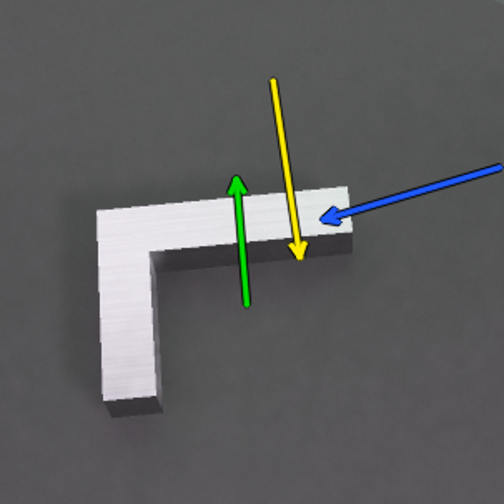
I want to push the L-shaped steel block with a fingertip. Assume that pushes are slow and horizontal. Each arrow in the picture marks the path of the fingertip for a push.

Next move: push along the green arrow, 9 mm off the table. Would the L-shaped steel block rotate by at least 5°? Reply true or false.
true
